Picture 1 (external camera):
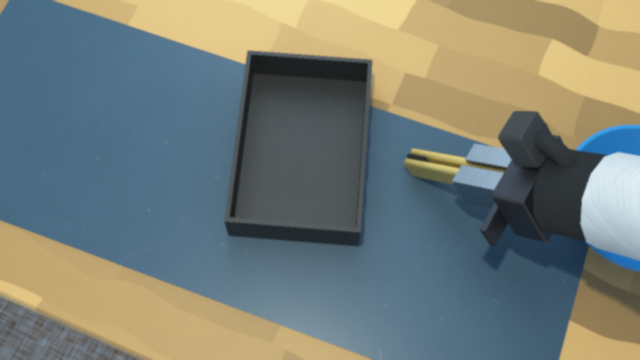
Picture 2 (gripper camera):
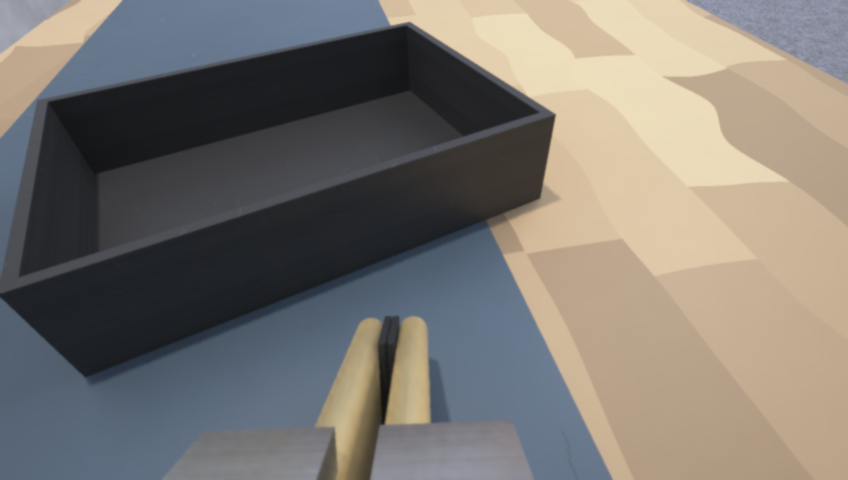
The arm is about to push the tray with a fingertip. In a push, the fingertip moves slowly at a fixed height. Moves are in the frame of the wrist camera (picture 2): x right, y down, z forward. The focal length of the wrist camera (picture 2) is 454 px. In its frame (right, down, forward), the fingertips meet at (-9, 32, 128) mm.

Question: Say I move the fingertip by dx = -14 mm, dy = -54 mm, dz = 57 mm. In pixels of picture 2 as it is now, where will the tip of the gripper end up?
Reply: (367, 187)

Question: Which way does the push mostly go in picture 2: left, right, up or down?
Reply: up

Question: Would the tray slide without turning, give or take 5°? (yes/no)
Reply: no

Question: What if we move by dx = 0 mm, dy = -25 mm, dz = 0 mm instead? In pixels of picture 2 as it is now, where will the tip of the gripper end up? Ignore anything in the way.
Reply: (392, 265)

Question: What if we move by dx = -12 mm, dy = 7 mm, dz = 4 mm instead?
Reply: (352, 373)

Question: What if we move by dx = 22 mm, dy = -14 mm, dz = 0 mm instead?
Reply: (472, 304)
